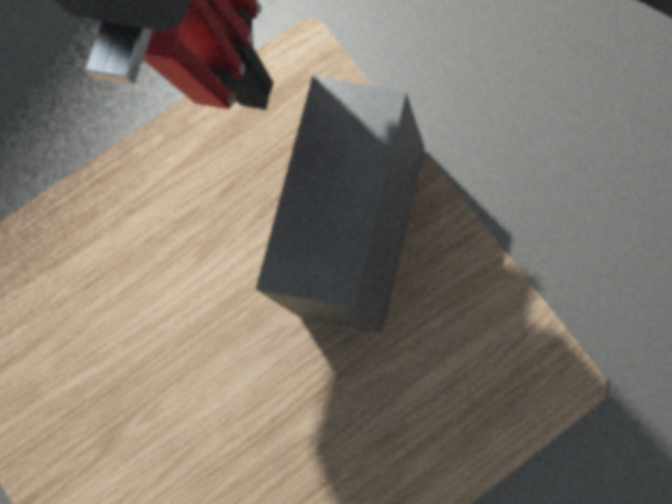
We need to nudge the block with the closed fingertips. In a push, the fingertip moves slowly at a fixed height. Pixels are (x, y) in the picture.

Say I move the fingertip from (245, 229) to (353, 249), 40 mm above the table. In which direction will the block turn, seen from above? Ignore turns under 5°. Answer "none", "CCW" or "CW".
CCW
